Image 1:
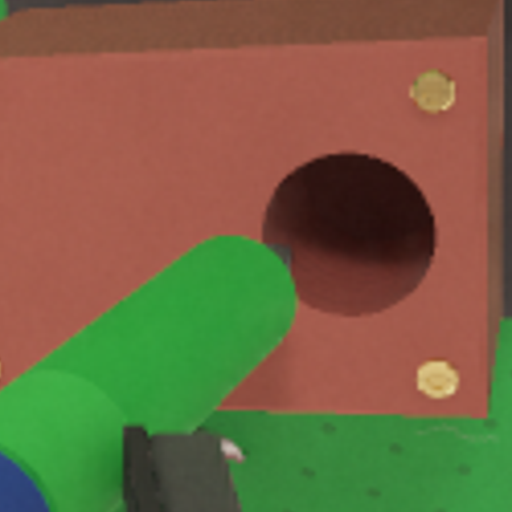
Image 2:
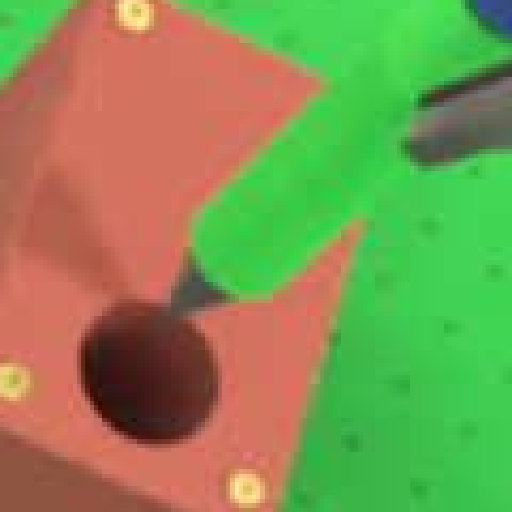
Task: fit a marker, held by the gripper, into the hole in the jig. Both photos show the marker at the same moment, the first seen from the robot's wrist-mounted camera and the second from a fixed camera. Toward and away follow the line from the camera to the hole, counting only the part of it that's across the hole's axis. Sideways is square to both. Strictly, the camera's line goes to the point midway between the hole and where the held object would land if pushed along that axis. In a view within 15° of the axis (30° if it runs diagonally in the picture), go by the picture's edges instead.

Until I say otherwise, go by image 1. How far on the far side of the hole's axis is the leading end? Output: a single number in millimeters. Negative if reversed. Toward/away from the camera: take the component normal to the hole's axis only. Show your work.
Image 1: leading end at x=286, y=250, hole at x=347, y=236
Image 2: leading end at x=166, y=317, hole at x=149, y=372
Let g be the gap along the axis, d the offset away from image 1's camera, and s the offset to the right in image 1
s ≈ -5.4 mm
In image 1 it looks 4.3 mm out along the axis: 0.3 g + 0.95 d + 0.05 s = 4.3
In image 2 it looks 5.9 mm out along the axis: 0.52 g - 0.04 d - 0.85 s = 5.9
Solving: g = 2.8 mm, d = 3.9 mm
=> 3.9
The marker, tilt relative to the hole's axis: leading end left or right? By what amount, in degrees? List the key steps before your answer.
Leading end at x=286, y=250
50 mm back along its center line: x=120, y=395
If it were straight, that would be at x=194, y=413
The difference has a component of 74.3 px left
At about 11.46 px/mm, that's 74.3 / 11.46 = 6.5 mm
Its tail end leans asin(6.5 / 50) = 7° that way, so its leading end points right
=> Right, 7°
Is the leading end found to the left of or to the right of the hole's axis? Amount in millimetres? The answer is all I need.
Left, 5.4 mm
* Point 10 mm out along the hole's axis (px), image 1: x=336, y=261
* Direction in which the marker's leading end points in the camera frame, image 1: [0.44, -0.30, 0.85]
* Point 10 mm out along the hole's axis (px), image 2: x=182, y=346
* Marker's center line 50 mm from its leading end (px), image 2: x=372, y=122
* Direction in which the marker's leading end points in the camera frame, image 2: [-0.42, 0.33, 0.85]
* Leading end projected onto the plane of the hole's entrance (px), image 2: x=157, y=325
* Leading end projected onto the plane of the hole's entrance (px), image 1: x=290, y=244
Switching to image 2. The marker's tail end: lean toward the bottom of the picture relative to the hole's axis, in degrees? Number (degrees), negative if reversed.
-2
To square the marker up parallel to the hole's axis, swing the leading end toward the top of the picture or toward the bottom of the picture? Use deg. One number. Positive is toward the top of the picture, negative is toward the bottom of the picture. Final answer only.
2
